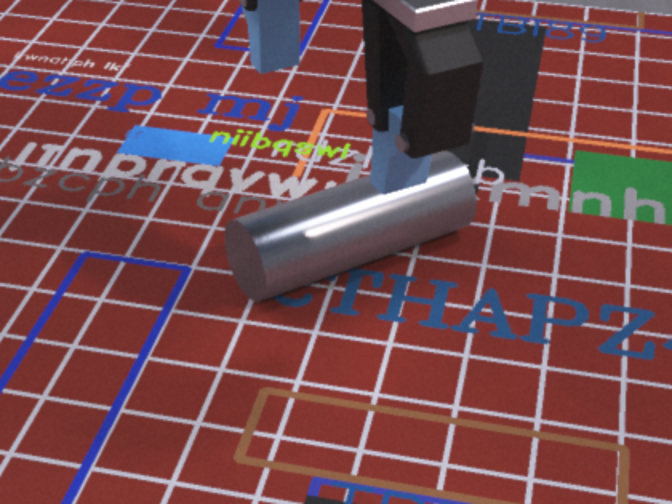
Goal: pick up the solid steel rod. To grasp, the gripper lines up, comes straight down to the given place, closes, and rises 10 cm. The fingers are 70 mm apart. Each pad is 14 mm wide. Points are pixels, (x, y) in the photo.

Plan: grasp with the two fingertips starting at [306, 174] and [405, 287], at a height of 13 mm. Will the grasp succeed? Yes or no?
Yes
